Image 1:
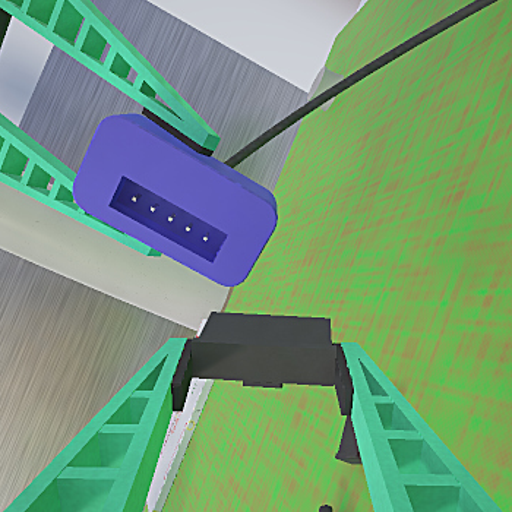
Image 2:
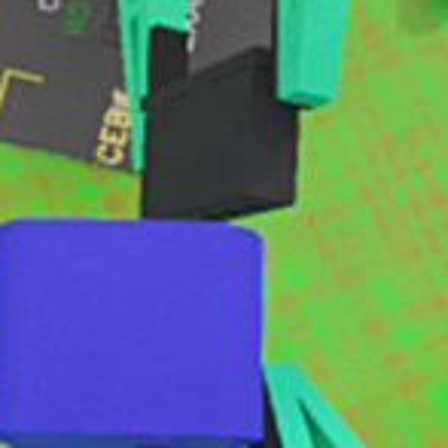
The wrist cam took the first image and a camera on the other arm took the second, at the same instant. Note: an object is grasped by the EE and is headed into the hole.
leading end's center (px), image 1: (270, 329)
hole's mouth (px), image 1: (169, 220)
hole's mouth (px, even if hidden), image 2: (164, 274)
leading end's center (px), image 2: (211, 216)
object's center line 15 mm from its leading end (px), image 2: (218, 91)
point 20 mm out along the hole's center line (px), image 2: (168, 65)
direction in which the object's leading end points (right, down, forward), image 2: [-0.06, 1.00, -0.05]
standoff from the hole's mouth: 12.8 mm
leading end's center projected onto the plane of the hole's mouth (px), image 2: (210, 324)
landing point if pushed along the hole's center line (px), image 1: (270, 308)
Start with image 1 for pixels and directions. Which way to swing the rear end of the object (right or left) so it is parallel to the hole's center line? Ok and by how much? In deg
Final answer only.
right, 4 deg
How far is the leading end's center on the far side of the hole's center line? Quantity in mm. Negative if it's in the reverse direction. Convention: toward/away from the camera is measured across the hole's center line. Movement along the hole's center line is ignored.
12.1
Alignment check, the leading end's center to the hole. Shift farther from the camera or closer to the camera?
closer
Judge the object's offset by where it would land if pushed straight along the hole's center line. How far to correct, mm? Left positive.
26.4 mm
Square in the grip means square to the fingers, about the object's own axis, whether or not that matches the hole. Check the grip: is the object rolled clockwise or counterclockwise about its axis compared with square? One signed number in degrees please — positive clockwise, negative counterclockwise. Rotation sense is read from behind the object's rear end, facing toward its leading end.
0
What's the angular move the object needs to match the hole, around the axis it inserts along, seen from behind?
28 degrees clockwise
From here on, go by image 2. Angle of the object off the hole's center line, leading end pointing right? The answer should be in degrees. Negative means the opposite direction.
-2
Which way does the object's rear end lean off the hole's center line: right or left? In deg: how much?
right, 2 deg
